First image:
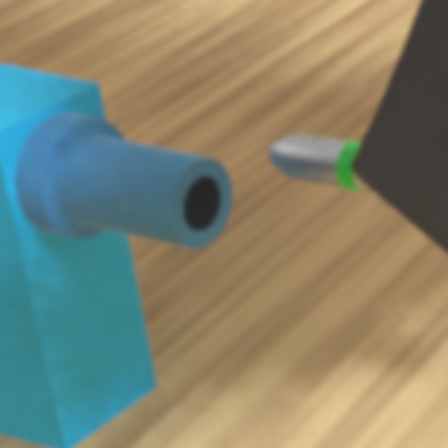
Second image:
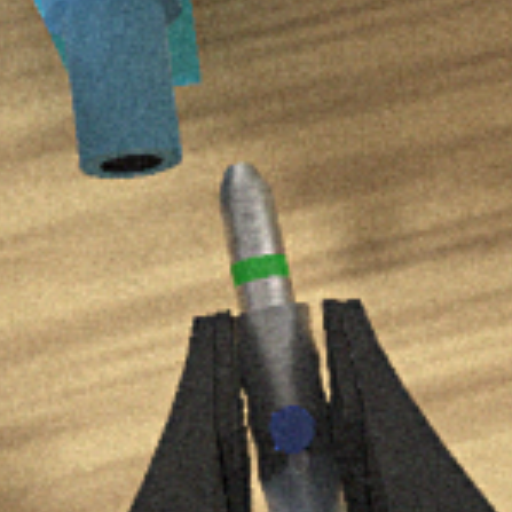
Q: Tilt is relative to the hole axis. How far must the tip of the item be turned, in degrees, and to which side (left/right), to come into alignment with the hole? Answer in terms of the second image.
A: 3 degrees, right

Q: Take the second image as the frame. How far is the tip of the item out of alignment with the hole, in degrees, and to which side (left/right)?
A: 3 degrees, left

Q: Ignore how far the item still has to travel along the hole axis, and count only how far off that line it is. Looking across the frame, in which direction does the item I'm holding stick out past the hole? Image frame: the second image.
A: To the right.

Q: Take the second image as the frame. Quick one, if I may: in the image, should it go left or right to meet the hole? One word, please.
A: left

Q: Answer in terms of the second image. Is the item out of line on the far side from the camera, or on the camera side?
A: On the camera side, 2.7 mm.

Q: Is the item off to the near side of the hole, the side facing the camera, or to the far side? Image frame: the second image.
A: near

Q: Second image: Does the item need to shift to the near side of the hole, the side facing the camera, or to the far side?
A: far
